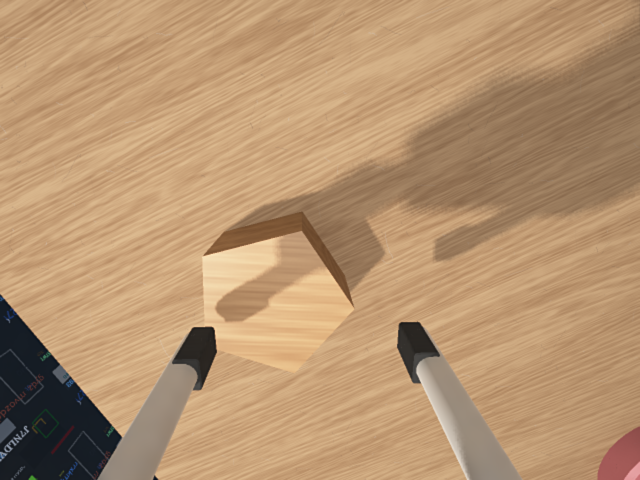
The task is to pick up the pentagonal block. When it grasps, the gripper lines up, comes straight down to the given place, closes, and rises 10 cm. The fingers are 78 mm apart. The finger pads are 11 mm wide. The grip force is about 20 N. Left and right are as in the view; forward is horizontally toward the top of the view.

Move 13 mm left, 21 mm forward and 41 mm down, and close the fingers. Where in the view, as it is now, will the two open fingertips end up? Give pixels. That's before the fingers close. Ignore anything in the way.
(206, 260) and (355, 257)

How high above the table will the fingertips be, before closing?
18 mm

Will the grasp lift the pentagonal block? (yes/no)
yes

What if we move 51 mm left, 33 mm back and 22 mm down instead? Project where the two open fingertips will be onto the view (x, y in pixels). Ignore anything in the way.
(131, 375) and (285, 370)

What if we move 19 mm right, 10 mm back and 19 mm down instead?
(266, 334) and (423, 330)

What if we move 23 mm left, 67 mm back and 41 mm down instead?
(203, 401) and (334, 397)

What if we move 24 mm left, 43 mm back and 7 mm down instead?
(176, 410) and (338, 404)
